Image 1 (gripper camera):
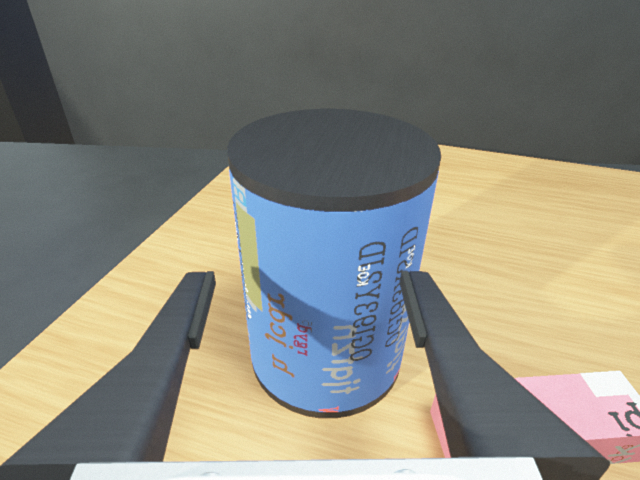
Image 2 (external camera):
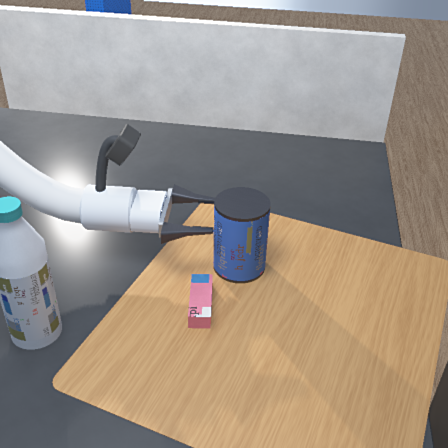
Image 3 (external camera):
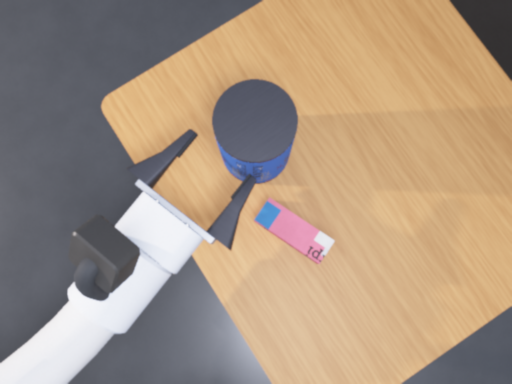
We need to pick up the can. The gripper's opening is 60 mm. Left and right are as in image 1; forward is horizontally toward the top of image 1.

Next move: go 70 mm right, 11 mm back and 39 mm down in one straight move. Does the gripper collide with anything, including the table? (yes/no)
no
